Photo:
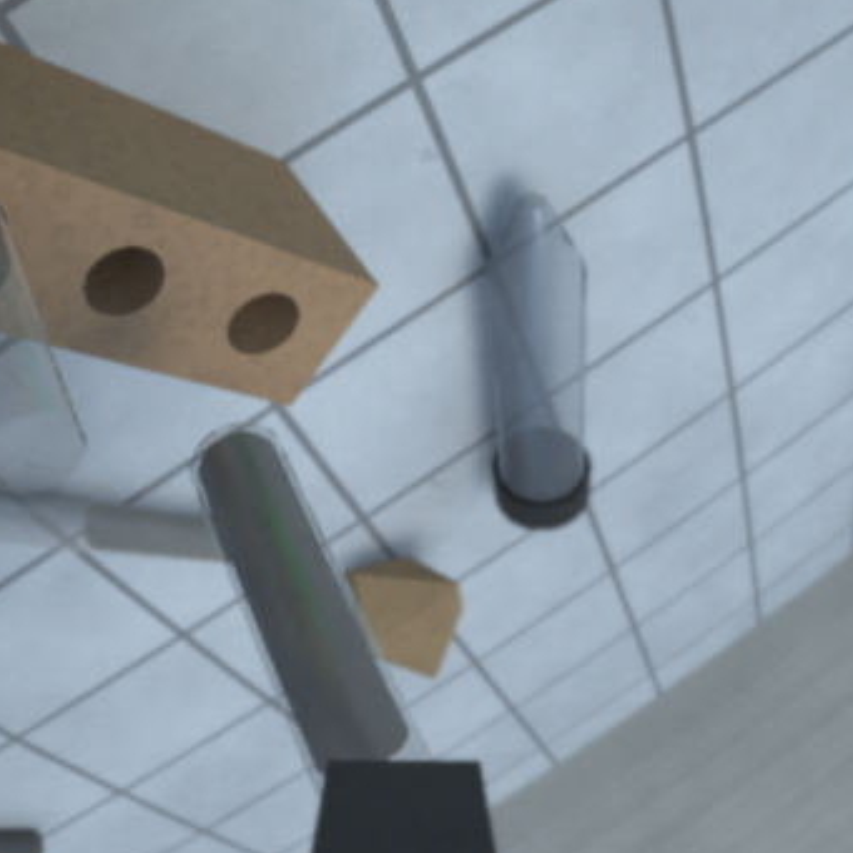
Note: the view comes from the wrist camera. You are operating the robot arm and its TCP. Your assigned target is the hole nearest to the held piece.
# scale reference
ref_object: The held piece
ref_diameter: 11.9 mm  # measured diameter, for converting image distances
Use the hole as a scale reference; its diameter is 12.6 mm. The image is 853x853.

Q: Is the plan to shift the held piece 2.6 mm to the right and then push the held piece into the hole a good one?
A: Not yet. That move goes the wrong way. Tilt the held piece's back end 4.1° to the right and 3.3° away from the viewer, pivoting on its leading end. Shift the held piece 2.6 mm to the left. Then guide it straight in.
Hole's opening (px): (124, 281)
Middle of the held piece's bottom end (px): (233, 454)
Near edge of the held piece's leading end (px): (220, 427)
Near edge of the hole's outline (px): (109, 251)
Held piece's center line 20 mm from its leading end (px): (285, 575)
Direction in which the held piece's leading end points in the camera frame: [-0.39, -0.60, 0.70]
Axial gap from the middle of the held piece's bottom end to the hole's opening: 38.0 mm
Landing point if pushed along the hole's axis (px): (141, 276)
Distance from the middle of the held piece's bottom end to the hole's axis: 2.6 mm
